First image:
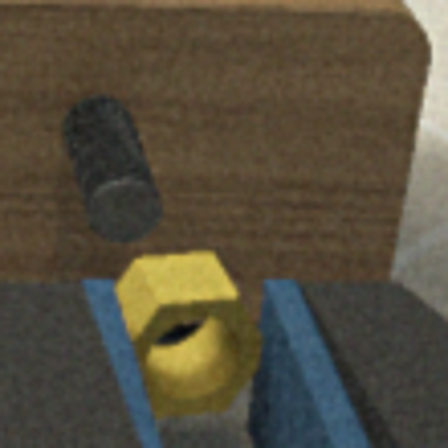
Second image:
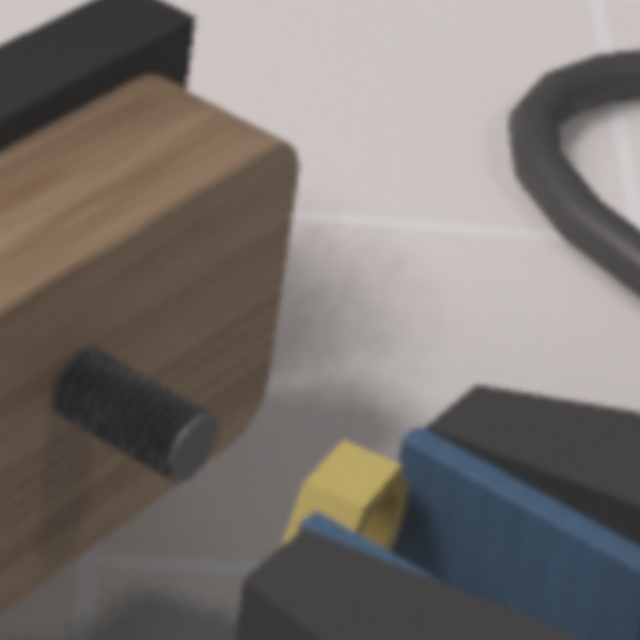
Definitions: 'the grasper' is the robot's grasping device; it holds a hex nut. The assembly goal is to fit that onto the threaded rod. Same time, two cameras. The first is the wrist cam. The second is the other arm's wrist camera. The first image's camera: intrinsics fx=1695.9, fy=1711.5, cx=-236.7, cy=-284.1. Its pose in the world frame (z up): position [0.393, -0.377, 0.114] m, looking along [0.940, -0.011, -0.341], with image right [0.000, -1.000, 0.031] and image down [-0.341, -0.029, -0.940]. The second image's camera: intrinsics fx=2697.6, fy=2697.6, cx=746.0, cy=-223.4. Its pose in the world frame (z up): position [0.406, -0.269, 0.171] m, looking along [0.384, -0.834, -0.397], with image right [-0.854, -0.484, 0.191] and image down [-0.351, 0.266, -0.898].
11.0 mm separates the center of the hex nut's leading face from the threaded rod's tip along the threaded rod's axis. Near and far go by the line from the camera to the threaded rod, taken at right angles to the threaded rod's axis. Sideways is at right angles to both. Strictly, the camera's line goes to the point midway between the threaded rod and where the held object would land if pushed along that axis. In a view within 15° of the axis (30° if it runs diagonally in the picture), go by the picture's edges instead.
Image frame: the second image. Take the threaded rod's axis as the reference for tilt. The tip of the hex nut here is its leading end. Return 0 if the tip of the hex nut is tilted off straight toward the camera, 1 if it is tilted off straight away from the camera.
0

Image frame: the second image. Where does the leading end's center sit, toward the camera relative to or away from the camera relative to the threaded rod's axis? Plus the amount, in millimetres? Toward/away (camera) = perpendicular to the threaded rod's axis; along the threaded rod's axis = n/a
away, 0.5 mm
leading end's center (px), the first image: [167, 309]
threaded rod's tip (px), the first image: [126, 213]
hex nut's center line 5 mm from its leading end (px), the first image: [193, 357]
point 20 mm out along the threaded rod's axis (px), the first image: [186, 400]
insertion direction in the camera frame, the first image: [0.00, -0.34, 0.94]
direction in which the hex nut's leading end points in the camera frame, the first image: [-0.13, -0.34, 0.93]
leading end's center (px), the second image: [315, 509]
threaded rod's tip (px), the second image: [195, 449]
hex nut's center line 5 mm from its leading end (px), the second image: [374, 535]
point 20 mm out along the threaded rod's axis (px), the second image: [406, 570]
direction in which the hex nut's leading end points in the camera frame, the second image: [-0.91, -0.31, 0.27]
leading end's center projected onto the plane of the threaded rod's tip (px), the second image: [202, 444]
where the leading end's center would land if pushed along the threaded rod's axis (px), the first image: [135, 213]

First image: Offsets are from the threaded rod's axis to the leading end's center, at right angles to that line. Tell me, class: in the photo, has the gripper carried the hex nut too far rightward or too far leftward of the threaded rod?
It has carried it too far rightward.

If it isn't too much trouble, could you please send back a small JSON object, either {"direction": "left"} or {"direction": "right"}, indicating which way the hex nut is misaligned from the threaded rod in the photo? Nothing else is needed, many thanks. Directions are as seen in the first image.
{"direction": "right"}
